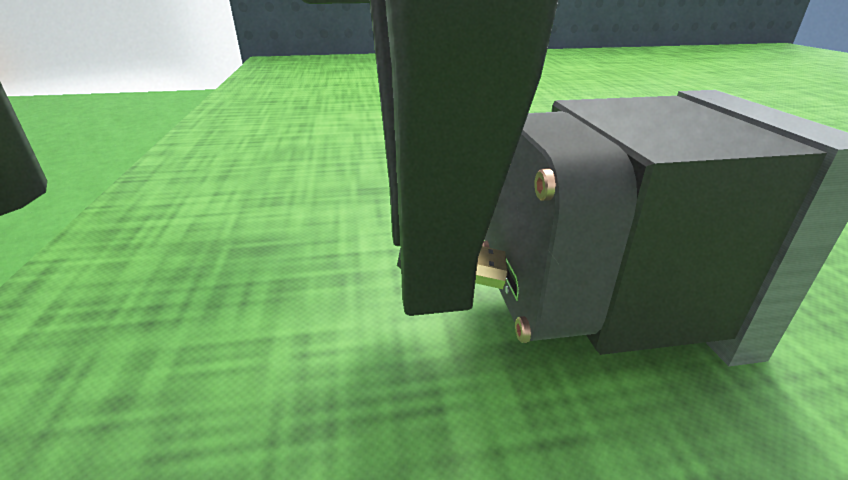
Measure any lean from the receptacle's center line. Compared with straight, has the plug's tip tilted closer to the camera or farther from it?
Closer to the camera.
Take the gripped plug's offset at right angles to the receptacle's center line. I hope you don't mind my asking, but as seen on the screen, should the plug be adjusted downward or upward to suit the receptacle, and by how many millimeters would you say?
Downward, 2 mm
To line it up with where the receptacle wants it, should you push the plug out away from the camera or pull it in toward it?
Push out
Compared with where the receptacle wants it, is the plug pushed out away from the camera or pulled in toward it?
Pulled in
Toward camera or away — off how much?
5 mm toward the camera.
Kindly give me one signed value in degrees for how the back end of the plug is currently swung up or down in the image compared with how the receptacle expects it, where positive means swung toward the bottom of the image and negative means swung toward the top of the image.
-17°
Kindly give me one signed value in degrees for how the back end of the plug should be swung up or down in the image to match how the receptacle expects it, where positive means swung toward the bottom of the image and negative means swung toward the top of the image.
+17°
